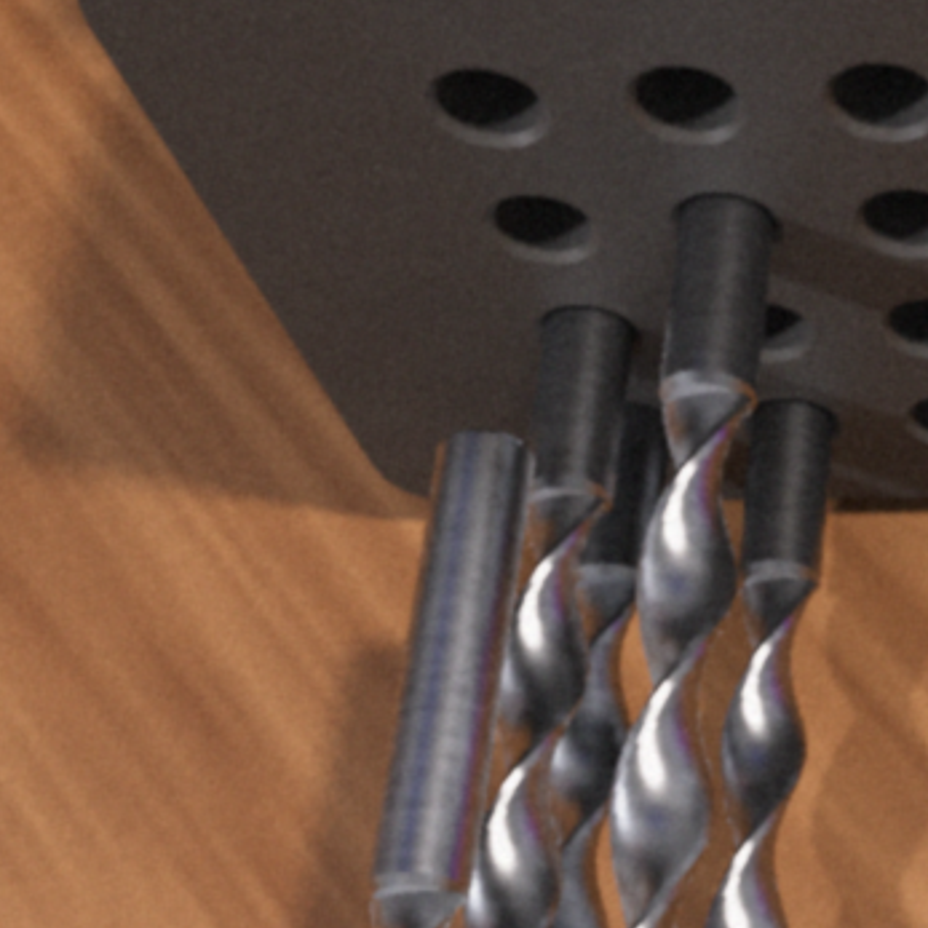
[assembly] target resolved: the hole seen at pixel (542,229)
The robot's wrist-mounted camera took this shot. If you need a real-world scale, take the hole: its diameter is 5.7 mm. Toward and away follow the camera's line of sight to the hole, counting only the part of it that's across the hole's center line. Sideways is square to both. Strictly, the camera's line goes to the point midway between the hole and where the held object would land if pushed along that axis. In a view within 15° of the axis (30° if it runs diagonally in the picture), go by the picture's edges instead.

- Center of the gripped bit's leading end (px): [487, 448]
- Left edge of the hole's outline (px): [492, 220]
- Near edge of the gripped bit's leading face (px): [490, 429]
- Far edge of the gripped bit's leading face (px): [485, 466]
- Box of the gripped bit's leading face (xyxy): [449, 428, 525, 467]
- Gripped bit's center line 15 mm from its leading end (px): [452, 675]
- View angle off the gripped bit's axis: 59°
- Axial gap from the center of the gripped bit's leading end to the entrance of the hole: 12.5 mm
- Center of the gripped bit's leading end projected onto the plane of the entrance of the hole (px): [515, 276]
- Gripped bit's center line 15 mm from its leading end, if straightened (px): [451, 675]

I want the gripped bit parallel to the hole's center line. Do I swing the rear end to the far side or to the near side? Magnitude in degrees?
0°

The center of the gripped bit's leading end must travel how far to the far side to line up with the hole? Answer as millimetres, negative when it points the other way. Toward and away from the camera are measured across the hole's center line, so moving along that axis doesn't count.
-5.3

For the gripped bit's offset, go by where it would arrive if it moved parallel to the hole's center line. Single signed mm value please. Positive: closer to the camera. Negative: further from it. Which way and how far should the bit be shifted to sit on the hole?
5.3
